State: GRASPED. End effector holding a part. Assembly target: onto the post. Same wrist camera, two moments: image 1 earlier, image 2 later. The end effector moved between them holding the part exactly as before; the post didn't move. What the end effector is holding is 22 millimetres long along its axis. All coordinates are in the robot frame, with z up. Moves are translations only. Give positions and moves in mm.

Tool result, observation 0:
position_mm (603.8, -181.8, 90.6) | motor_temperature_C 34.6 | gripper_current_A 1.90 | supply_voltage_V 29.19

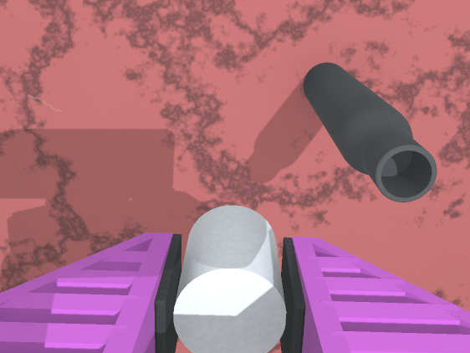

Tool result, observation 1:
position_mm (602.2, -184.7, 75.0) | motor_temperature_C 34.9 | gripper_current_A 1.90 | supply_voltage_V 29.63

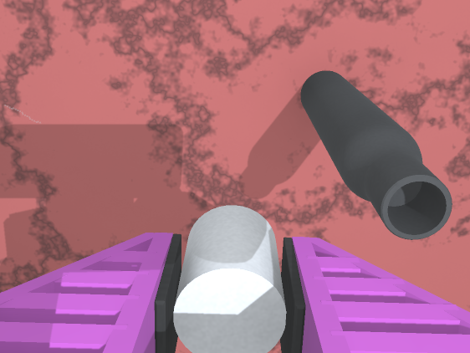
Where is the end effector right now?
(602.2, -184.7, 75.0)
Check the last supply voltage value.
29.63 V
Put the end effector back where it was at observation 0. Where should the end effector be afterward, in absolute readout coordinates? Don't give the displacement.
(603.8, -181.8, 90.6)
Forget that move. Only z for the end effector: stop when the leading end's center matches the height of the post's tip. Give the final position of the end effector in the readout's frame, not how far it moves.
(602.2, -184.7, 72.8)
